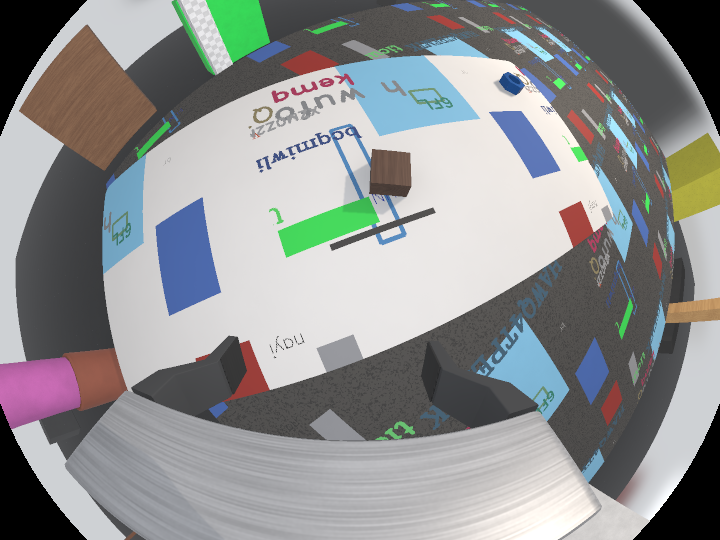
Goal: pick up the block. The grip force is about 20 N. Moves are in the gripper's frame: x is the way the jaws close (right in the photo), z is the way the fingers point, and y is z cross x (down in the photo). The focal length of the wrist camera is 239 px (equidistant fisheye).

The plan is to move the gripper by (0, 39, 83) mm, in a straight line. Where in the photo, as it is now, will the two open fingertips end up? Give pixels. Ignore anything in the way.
(291, 333) and (391, 334)

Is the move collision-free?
No

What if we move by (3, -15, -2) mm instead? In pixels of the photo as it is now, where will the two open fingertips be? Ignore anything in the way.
(239, 329) and (438, 332)

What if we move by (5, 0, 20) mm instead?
(266, 332) and (424, 335)

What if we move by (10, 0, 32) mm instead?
(280, 322) and (426, 323)

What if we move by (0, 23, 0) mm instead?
(253, 389) and (417, 394)

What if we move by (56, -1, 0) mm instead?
(364, 359) and (523, 345)

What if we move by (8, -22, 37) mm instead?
(275, 282) and (425, 283)

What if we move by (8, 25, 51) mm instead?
(290, 340) and (411, 342)

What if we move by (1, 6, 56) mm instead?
(279, 313) and (402, 315)
